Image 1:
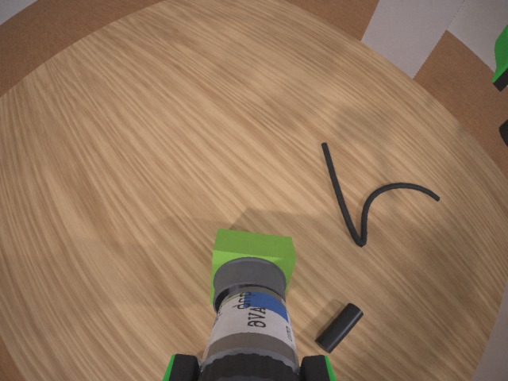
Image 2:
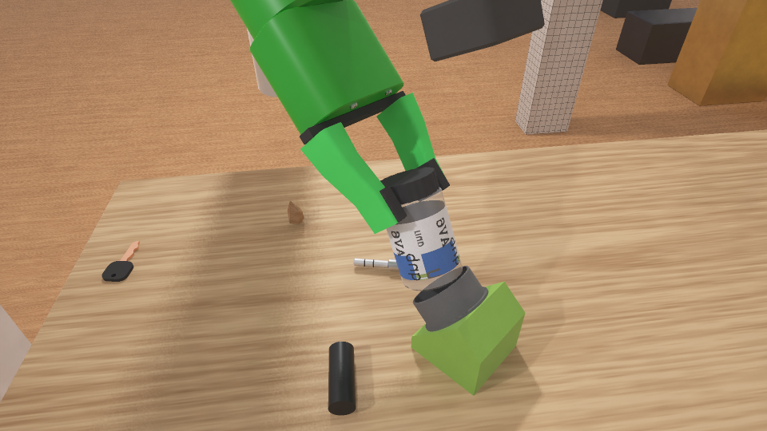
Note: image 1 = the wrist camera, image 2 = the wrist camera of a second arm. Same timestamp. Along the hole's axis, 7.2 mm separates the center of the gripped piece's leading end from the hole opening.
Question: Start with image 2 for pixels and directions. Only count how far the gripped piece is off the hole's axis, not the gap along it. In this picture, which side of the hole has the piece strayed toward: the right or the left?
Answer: It has strayed toward the left.
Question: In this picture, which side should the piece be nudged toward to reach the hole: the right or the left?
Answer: It should be nudged toward the right.
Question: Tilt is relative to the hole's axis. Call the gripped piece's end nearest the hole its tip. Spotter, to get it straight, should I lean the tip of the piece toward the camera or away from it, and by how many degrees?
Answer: Toward the camera, 15°
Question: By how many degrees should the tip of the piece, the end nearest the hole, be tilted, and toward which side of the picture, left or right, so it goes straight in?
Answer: 16° to the right
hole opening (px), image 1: (249, 307)
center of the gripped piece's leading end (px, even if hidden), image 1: (253, 315)
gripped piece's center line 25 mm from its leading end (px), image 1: (252, 339)
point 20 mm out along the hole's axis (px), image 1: (248, 333)
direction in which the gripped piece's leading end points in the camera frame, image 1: [0.03, -0.04, 1.00]
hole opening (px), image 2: (440, 284)
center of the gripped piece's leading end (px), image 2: (433, 277)
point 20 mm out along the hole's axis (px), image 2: (424, 259)
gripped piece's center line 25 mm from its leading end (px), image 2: (423, 243)
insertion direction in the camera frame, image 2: [0.55, 0.83, -0.01]
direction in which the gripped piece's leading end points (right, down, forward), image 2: [0.28, 0.93, 0.24]
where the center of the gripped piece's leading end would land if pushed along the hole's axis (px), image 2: (439, 286)
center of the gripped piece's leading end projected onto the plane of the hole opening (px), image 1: (253, 306)
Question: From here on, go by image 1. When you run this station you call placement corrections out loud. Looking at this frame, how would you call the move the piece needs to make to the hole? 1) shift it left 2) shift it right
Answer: 1
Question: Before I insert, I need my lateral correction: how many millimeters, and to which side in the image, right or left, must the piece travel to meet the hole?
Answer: 2.7 mm, left
